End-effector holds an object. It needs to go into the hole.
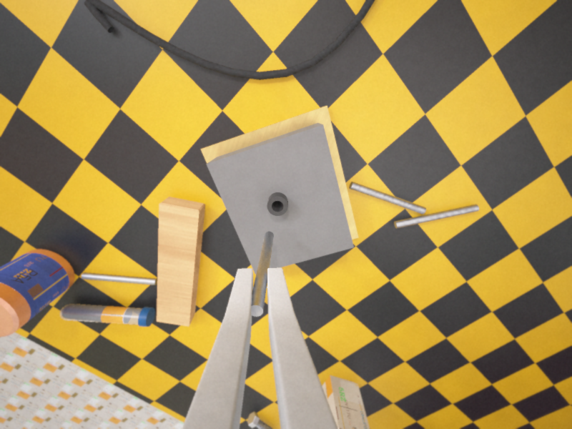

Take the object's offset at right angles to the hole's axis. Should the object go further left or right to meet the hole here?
right

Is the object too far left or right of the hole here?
left

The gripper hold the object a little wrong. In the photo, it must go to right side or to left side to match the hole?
Right side

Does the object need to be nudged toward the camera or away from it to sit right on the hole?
Toward it
